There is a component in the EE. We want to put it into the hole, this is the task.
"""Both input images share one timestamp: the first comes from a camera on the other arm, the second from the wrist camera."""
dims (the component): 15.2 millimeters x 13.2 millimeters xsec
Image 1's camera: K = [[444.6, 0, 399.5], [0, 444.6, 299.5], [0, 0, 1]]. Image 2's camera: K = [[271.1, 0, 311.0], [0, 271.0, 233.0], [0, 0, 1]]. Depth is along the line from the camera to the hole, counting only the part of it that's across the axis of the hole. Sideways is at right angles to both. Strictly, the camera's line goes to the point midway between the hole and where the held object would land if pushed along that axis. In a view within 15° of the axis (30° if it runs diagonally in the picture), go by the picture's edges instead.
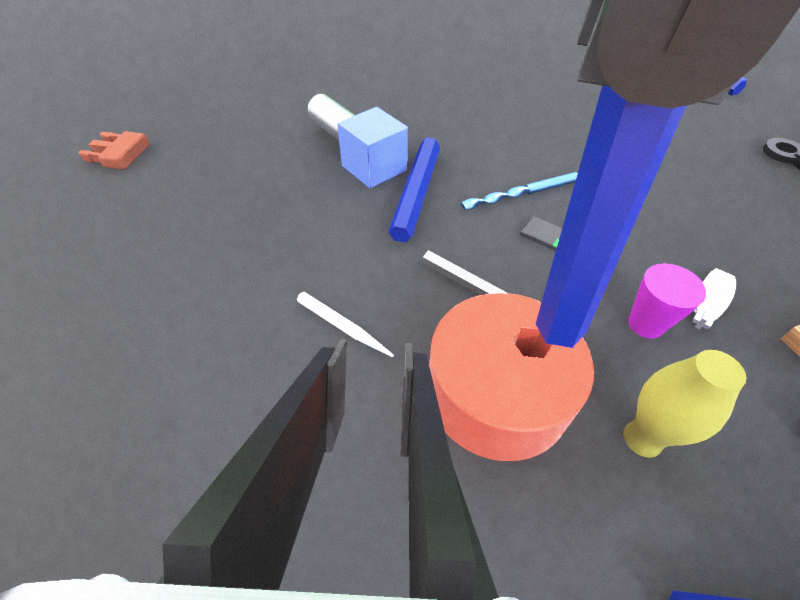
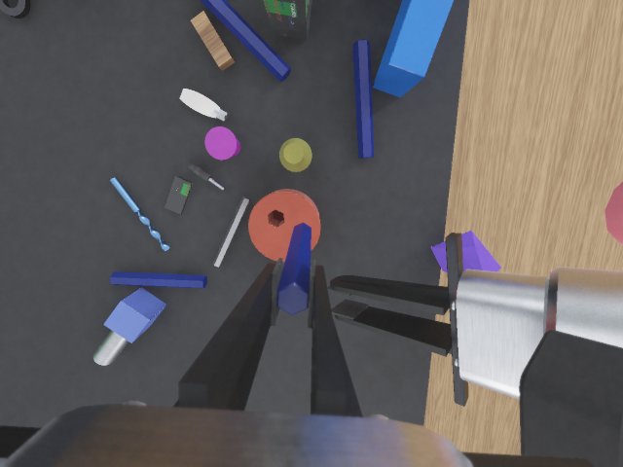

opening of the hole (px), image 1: [532, 342]
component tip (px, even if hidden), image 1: [559, 329]
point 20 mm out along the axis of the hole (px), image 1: [544, 314]
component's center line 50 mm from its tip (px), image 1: [606, 200]
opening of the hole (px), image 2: [276, 218]
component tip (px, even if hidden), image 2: [302, 231]
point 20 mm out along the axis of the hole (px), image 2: [272, 222]
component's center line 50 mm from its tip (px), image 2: [299, 256]
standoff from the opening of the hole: 46 mm
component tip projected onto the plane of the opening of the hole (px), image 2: [304, 220]
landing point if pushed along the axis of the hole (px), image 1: [527, 396]

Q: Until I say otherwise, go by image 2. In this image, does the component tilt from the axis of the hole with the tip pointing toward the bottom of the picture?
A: no

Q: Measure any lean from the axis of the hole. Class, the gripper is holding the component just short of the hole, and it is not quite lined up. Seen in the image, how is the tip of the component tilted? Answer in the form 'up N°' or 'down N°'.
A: up 4.0°

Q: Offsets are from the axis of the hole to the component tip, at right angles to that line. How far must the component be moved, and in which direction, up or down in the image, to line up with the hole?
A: 2 mm up

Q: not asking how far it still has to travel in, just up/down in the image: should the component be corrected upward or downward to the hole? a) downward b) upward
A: b

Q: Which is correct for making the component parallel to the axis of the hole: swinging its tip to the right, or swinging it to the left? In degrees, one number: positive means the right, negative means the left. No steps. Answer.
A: 0.1

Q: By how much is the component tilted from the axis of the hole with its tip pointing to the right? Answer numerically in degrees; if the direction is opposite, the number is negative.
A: -0.1

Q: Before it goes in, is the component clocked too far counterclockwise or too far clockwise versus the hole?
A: clockwise

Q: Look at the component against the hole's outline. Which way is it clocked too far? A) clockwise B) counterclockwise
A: A

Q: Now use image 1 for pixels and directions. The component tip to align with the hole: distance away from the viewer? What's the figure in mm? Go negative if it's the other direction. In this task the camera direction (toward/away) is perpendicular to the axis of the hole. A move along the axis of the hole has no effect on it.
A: 26
